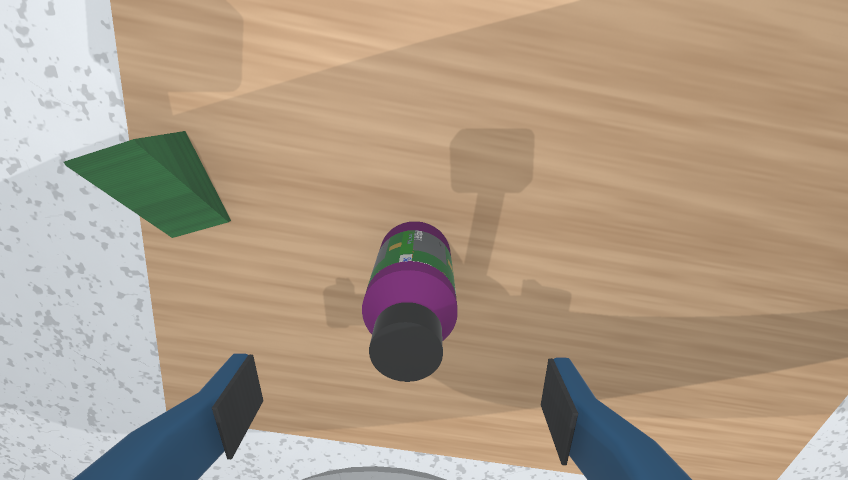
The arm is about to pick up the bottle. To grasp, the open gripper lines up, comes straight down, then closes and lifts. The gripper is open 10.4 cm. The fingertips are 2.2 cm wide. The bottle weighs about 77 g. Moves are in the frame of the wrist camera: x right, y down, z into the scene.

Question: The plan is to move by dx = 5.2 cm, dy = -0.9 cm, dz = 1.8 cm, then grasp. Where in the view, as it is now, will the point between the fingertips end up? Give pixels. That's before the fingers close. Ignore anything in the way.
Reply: [529, 341]

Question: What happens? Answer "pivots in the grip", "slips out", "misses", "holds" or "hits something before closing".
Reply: hits something before closing

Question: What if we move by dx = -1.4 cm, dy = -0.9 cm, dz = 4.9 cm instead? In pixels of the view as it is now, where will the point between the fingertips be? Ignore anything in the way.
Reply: [379, 323]
